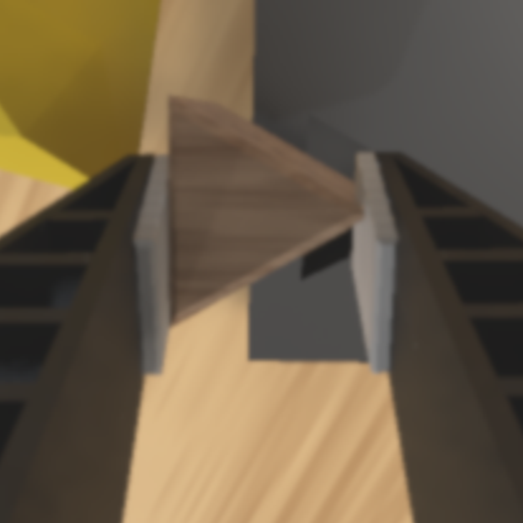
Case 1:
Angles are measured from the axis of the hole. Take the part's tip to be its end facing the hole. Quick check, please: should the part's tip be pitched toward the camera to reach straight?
Yes

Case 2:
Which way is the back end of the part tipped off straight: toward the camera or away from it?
The back end is tipped toward the camera.

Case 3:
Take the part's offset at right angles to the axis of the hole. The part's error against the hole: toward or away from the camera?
Toward

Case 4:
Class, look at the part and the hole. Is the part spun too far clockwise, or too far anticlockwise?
anticlockwise

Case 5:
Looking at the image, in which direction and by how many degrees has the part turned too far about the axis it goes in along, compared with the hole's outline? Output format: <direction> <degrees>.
counterclockwise 2

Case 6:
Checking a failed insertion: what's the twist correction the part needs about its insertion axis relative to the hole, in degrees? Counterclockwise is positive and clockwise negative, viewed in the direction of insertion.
-2°

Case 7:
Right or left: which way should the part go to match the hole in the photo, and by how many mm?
Right, 16.7 mm
